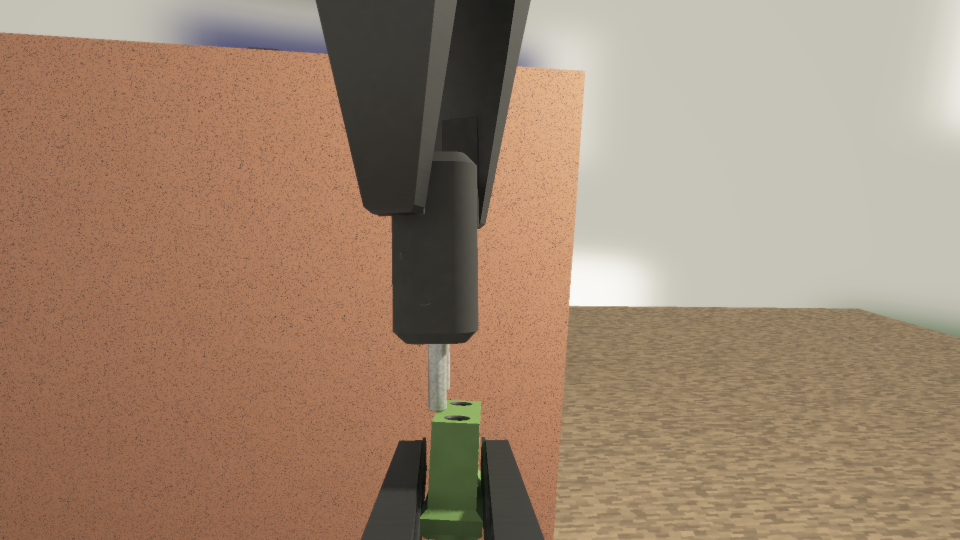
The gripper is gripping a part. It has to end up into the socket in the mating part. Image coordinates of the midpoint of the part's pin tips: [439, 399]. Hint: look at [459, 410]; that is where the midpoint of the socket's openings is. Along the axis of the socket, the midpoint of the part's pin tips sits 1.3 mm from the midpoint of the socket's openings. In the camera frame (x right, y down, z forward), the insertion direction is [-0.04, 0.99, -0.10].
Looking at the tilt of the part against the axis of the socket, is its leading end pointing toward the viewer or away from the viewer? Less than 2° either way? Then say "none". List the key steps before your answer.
Leading end at [439, 399]
50 mm back along its center line: [438, 203]
If it were straight, that would be at [449, 207]
The difference has a component of 4.3 px toward the viewer
At about 0.86 px/mm, that's 4.3 / 0.86 = 5.0 mm
Its back end leans asin(5.0 / 50) = 6° that way, so its leading end points away from the viewer
Answer: away
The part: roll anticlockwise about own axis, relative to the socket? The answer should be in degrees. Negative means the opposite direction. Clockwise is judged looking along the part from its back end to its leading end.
2
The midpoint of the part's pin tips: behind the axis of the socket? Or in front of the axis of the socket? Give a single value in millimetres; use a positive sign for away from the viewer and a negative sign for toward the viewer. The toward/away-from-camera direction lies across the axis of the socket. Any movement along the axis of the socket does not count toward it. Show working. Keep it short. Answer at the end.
Leading end at [439, 399], socket at [459, 410]
Gap along the axis ≈ 1.3 mm
Pushed straight in, it lands at [439, 404]
Its miss has a component of 5.2 px away from the viewer
Scale that way ≈ 0.71 px/mm
Offset = 5.2 / 0.71 = 7.3 mm
Answer: 7.3
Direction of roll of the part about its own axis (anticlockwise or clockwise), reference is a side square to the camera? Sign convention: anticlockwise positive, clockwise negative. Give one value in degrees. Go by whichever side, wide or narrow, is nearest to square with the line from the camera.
-4
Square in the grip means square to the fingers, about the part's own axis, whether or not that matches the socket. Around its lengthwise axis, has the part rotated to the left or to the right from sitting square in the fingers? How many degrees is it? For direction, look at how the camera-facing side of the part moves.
right, 18°
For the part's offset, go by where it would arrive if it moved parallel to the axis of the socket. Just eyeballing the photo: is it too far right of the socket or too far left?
It's too far left.
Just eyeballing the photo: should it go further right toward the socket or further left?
It should go further right.
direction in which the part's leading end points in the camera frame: [0.01, 1.00, 0.01]
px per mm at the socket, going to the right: 4.1
